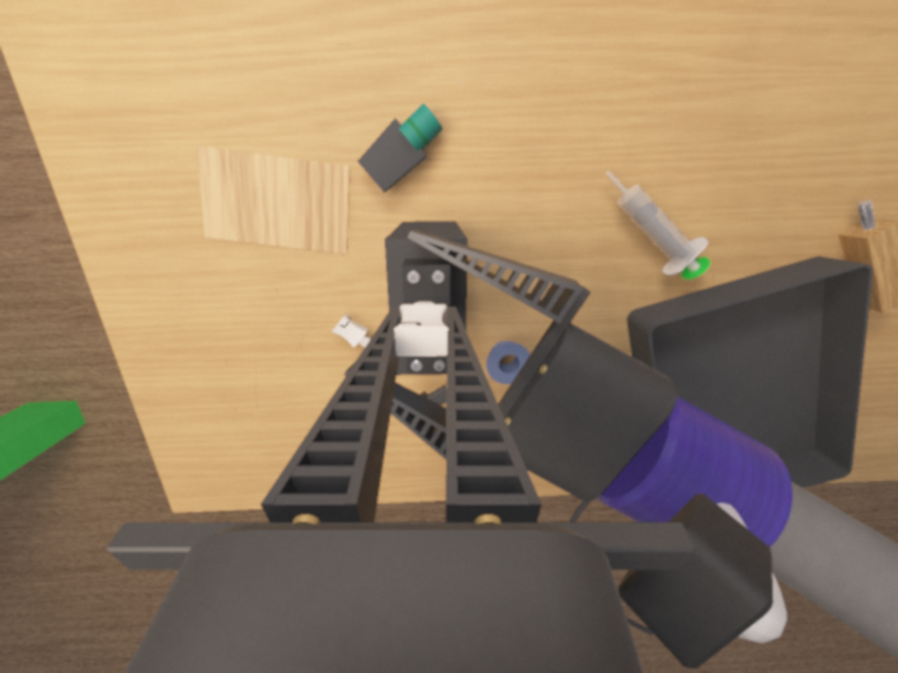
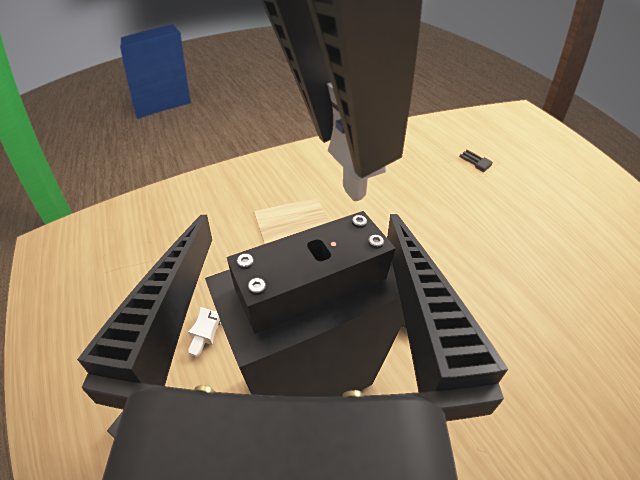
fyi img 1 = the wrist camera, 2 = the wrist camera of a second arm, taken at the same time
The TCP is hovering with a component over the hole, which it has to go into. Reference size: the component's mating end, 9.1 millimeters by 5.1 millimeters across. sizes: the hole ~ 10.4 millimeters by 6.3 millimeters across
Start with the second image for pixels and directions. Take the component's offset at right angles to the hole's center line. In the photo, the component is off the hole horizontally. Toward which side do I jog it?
The left side

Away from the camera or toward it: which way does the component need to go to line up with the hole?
toward

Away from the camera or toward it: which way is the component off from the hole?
away
